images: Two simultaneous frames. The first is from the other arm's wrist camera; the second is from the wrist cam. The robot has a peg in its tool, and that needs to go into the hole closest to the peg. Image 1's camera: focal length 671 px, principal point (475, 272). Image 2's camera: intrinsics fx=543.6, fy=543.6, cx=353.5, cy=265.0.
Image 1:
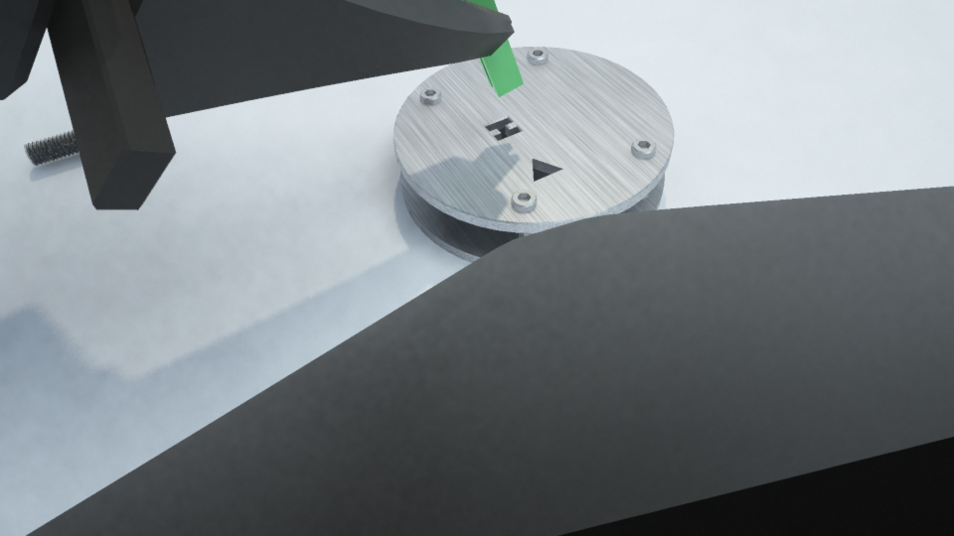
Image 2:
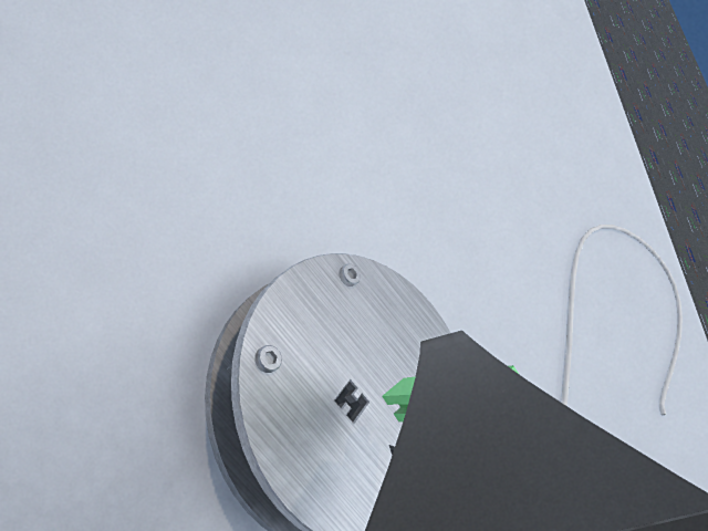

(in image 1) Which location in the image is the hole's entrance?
(503, 128)

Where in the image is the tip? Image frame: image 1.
(506, 83)

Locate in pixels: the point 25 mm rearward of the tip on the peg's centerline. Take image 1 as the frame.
(477, 8)

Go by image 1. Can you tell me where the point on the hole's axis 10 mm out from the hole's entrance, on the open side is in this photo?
(502, 100)

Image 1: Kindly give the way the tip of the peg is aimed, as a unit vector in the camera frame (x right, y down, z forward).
[0.32, 0.52, 0.79]

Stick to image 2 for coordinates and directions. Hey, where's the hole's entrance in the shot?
(352, 401)

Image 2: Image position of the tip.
(400, 399)

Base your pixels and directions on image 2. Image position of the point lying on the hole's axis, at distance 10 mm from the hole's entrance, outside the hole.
(374, 394)

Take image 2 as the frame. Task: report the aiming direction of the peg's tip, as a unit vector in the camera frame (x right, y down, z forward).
[-0.39, 0.24, 0.89]

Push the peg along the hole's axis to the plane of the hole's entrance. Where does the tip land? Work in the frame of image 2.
(358, 412)

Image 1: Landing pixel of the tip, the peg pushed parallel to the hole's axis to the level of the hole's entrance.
(506, 134)

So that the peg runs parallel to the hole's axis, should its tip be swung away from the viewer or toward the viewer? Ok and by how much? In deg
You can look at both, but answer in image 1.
Toward, 6 degrees

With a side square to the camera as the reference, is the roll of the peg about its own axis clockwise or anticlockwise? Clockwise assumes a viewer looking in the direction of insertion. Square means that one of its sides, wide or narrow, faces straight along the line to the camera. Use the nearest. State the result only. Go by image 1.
Anticlockwise

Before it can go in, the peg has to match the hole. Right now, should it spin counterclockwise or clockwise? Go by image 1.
counterclockwise

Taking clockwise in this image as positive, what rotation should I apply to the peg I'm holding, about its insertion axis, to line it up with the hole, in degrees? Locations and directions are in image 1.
-8°

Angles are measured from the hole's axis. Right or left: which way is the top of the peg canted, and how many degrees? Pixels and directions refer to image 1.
Left, 16 degrees

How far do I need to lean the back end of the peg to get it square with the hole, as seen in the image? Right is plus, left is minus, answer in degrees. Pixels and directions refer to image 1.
16°

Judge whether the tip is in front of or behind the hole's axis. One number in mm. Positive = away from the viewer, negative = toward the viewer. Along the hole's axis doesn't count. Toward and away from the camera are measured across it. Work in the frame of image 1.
-3

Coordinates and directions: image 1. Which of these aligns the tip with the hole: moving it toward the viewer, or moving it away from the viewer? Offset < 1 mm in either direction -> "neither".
Away

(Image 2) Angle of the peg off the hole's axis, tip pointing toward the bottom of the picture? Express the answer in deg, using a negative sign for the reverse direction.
-6

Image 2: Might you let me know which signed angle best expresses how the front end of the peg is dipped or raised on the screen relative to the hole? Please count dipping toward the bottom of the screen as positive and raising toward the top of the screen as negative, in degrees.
-6°
